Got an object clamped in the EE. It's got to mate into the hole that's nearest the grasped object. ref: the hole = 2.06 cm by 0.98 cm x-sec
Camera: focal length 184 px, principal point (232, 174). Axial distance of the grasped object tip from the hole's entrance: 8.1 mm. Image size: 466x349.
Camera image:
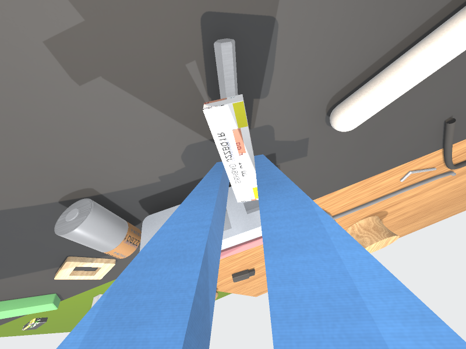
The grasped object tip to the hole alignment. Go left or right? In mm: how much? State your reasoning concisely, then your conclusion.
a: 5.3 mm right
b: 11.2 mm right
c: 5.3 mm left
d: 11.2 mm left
Tip at (249, 197), hole at (258, 203)
Gap along the axis ≈ 8.1 mm
Pushed straight in, it lands at (251, 203)
Its miss has a component of 7.4 px left
Scale that way ≈ 1.4 px/mm
Offset = 7.4 / 1.4 = 5.3 mm
=> a

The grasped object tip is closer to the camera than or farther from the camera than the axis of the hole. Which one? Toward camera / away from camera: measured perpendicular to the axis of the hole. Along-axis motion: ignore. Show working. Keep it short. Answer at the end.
Tip at (249, 197), hole at (258, 203)
Gap along the axis ≈ 8.1 mm
Pushed straight in, it lands at (251, 203)
Its miss has a component of 1.8 px farther from the camera
Scale that way ≈ 1.2 px/mm
Offset = 1.8 / 1.2 = 1.5 mm
=> farther

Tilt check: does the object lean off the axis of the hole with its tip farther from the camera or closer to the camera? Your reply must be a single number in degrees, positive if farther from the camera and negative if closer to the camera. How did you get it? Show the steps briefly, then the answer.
Tip at (249, 197)
50 mm back along its center line: (233, 141)
If it were straight, that would be at (233, 141)
The difference has a component of 0.0 px farther from the camera
At about 1.27 px/mm, that's 0.0 / 1.27 = 0.0 mm
Its tail end leans asin(0.0 / 50) = 0° that way
=> 0

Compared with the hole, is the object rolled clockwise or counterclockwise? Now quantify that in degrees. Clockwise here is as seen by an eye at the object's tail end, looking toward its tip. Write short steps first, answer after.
Across its tip, its midline runs from (237, 199) to (261, 195)
Matched to the hole, that would run from (238, 201) to (260, 193)
So it's rolled about 14° clockwise
=> clockwise, 14 deg

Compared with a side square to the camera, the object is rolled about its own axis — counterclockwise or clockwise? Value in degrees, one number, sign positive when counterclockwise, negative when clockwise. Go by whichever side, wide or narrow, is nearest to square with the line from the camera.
-9
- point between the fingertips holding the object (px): (241, 166)
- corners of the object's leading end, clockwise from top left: (237, 195), (260, 192), (261, 199), (237, 202)
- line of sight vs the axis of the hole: 32 deg
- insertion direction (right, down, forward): [0.22, 0.64, 0.74]
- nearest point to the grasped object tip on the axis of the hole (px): (257, 197)
